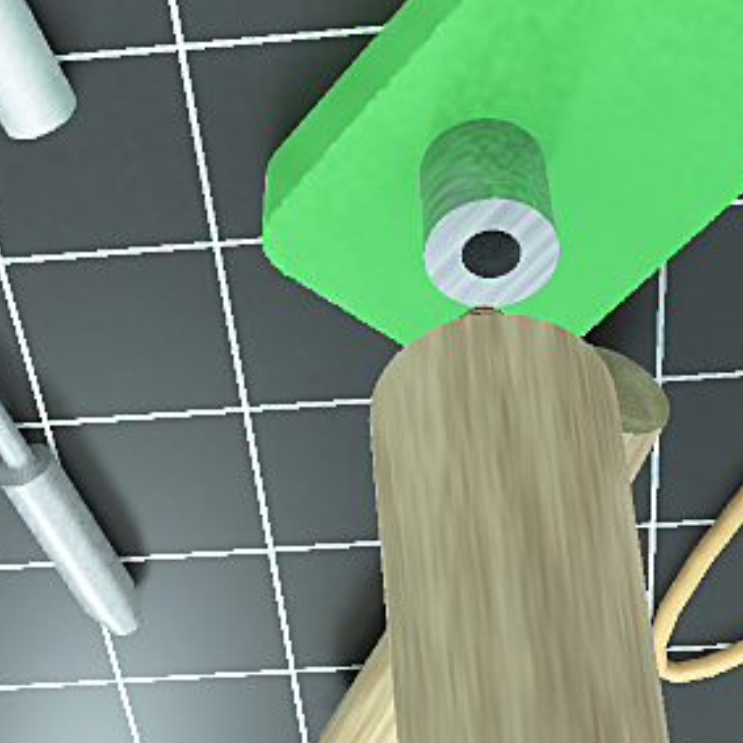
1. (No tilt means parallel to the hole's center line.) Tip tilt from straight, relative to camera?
5° away from the camera.
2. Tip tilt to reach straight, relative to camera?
5° toward the camera.
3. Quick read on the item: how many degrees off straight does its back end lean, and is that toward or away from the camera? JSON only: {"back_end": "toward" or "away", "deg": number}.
{"back_end": "toward", "deg": 5}
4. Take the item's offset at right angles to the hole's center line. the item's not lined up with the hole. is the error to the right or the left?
to the left
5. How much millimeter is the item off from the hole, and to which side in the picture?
2 mm to the left
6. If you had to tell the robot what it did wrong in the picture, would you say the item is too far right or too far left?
I'd say it's too far left.
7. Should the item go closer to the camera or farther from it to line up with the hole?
Farther
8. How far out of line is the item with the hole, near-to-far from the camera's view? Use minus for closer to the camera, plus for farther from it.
-2 mm
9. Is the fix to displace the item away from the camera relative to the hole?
Yes
